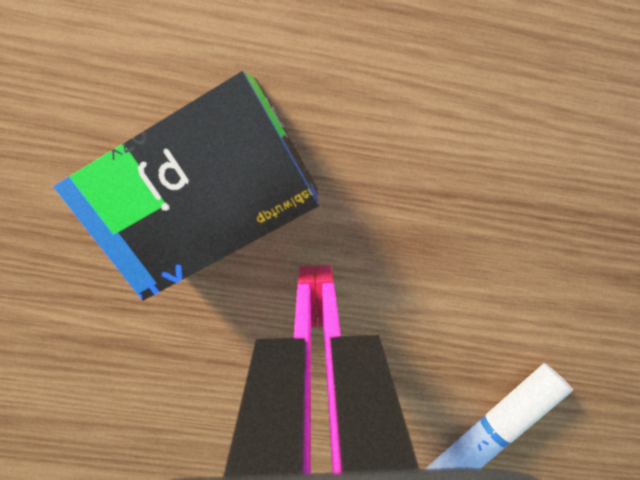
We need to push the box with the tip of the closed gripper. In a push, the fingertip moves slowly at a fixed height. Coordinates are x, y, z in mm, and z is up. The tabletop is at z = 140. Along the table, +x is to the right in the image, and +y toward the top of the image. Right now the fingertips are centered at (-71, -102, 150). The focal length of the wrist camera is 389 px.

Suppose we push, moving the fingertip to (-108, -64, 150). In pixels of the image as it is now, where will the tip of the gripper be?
(226, 204)

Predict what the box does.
It slides along with almost no turn.
